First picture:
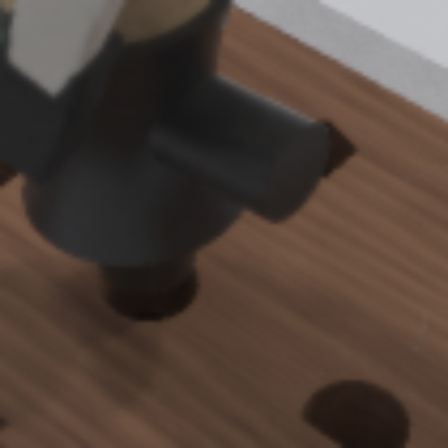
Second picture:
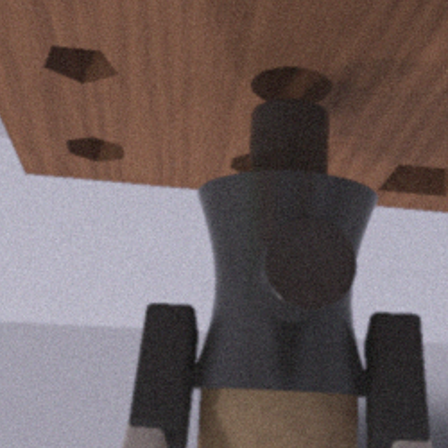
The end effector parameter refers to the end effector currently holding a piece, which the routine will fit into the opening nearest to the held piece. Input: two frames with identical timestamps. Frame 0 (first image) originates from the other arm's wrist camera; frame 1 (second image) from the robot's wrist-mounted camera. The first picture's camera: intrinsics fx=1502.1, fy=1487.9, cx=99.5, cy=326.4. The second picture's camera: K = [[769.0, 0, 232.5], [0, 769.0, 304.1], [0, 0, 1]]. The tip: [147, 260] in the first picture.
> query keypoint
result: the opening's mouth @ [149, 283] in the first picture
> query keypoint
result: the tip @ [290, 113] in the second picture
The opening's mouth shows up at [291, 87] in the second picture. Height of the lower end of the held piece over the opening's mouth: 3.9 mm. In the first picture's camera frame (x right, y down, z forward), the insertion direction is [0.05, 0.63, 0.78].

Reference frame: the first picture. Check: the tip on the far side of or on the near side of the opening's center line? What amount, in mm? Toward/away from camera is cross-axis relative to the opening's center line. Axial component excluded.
0.0 mm
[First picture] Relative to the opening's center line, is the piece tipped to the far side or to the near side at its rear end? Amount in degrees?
2° to the far side
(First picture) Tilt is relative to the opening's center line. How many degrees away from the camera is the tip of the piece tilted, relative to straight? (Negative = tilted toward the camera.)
-2°
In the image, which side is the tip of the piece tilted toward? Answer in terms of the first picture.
Right
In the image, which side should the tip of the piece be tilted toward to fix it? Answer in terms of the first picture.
Left
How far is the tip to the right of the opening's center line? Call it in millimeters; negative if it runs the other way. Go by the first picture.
-0.1
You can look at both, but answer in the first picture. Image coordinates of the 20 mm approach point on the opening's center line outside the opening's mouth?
[144, 155]
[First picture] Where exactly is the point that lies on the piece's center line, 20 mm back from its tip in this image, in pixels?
[129, 123]
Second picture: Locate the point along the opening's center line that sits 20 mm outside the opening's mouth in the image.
[284, 226]
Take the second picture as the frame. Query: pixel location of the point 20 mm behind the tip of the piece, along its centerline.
[284, 257]
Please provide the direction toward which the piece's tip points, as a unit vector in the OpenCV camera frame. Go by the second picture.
[0.05, -0.99, 0.14]
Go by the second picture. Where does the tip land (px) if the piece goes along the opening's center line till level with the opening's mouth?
[291, 87]
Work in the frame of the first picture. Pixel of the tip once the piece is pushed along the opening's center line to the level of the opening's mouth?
[148, 282]
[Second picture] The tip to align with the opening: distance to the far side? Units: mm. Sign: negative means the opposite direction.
-0.1
